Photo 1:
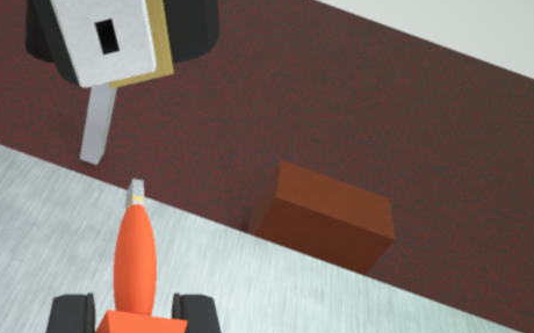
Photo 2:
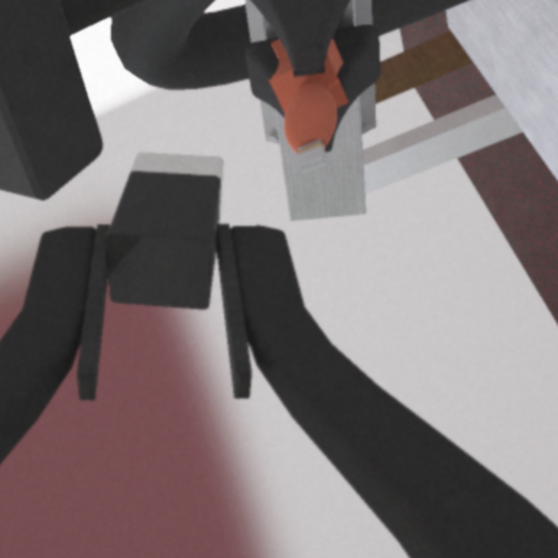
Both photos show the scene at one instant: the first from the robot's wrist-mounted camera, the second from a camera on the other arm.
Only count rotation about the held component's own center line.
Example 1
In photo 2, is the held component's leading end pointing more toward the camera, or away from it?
Toward
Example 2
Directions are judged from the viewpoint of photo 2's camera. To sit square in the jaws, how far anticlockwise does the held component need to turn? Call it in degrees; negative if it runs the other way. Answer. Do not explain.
-17.0
